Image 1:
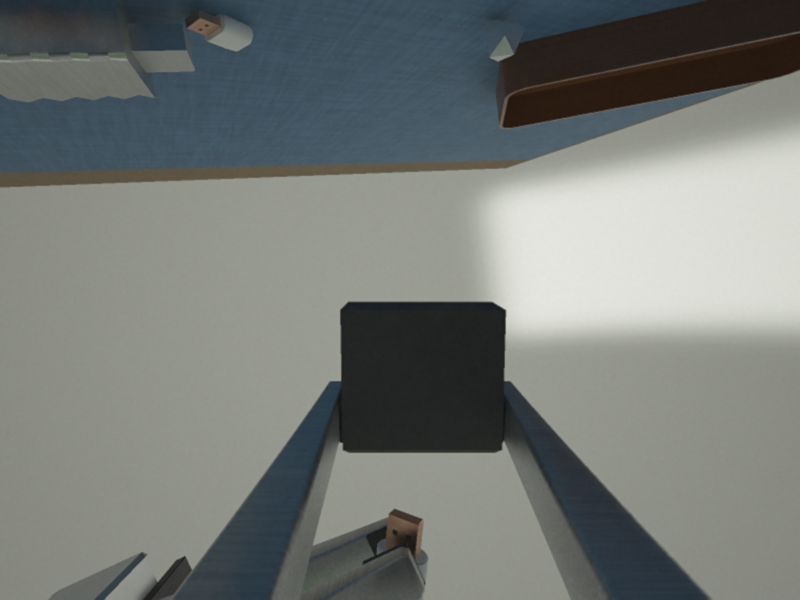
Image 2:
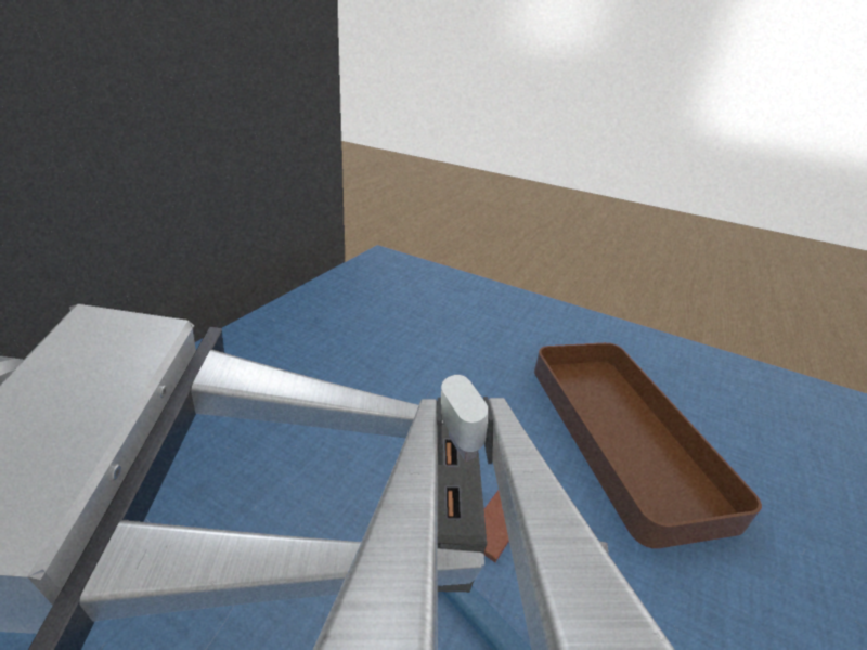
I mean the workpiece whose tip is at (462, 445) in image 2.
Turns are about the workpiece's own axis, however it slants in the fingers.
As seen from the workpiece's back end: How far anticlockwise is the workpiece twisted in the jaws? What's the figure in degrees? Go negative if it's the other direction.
28
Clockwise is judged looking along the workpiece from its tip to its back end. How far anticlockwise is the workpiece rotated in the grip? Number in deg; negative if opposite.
-28
